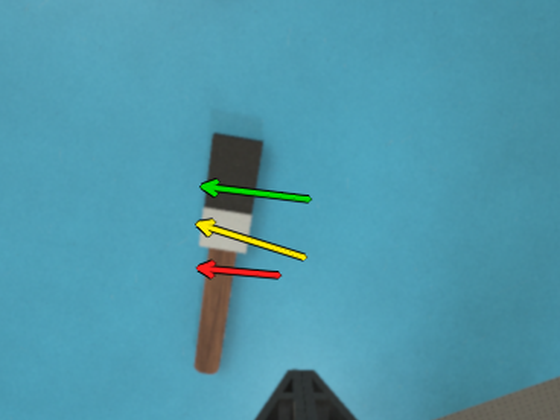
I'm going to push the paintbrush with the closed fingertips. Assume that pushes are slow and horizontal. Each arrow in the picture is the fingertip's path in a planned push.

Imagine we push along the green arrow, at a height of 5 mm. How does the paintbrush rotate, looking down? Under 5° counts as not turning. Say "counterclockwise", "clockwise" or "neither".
counterclockwise

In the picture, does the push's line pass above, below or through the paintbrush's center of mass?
Above it

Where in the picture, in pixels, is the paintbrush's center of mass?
(222, 251)

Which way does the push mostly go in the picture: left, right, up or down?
left

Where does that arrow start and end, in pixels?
From (308, 199) to (203, 186)
